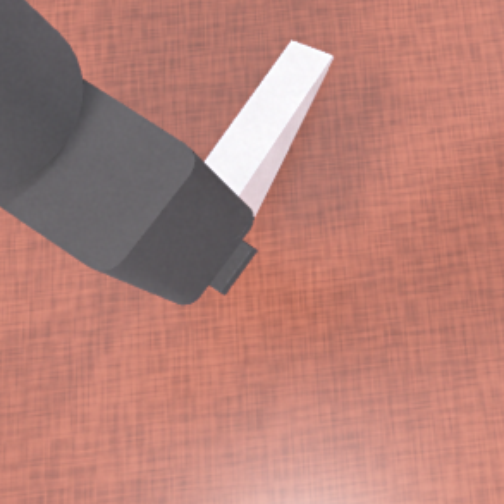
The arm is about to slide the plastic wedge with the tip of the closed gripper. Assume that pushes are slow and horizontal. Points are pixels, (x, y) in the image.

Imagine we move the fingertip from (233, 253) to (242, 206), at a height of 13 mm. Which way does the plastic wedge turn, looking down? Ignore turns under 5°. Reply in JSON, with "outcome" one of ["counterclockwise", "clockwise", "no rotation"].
{"outcome": "no rotation"}
